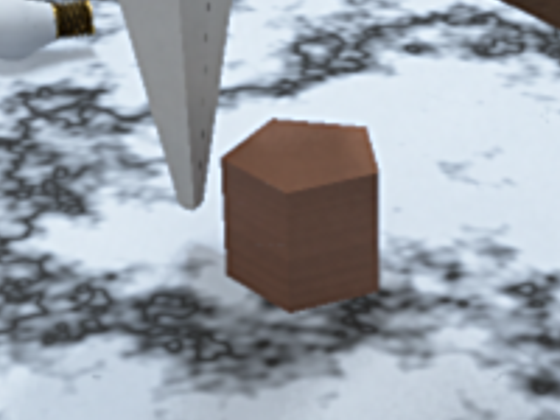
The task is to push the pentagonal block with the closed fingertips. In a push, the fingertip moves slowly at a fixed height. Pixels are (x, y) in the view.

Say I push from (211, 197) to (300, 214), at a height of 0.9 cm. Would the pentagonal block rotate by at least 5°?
Yes
